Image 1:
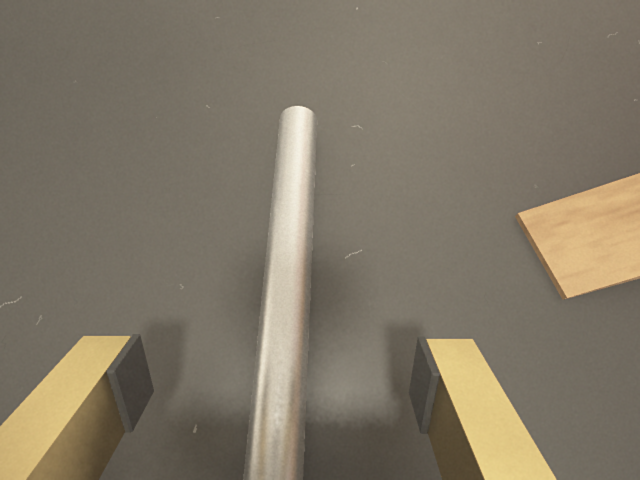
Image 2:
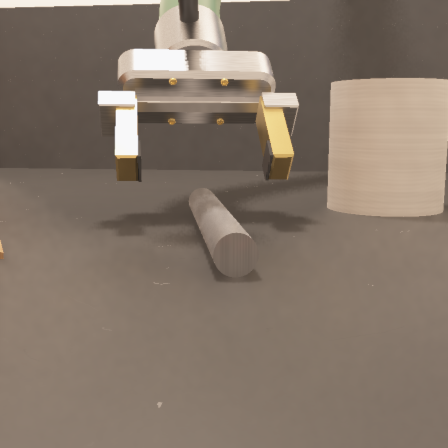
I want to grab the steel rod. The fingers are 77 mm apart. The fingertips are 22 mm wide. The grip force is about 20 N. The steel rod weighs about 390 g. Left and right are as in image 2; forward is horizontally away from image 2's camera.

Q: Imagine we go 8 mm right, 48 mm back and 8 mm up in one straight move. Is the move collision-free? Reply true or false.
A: true
